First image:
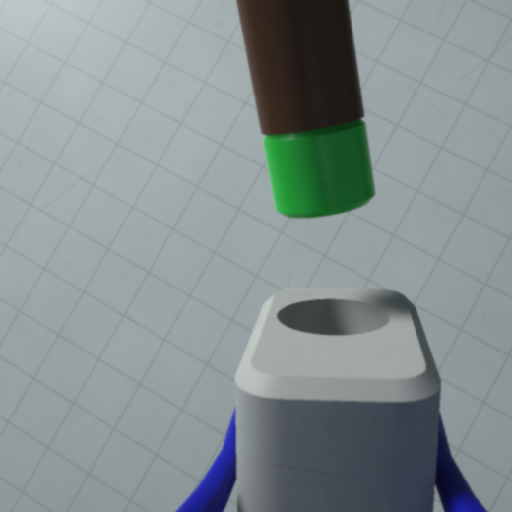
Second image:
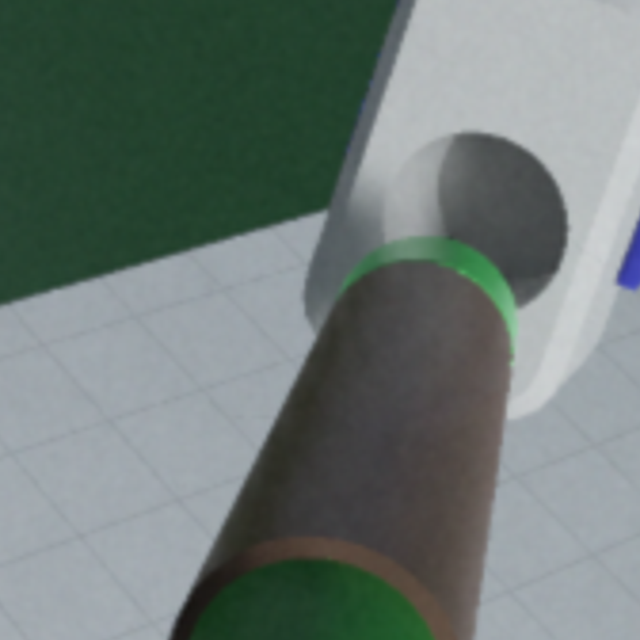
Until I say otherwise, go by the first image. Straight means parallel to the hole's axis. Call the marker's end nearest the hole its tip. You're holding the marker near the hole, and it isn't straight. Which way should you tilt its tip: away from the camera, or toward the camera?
toward
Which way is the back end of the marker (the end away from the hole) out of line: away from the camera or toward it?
Toward it
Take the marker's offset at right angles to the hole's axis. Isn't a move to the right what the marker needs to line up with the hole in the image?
Yes
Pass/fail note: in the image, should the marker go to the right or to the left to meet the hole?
To the right
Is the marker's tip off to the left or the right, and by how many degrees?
The right, 10°
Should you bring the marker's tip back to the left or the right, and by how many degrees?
The left, 10°
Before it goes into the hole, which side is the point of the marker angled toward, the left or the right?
It's angled toward the right.
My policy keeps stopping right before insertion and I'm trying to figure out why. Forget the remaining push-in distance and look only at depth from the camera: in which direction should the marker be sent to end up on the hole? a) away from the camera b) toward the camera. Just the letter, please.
b
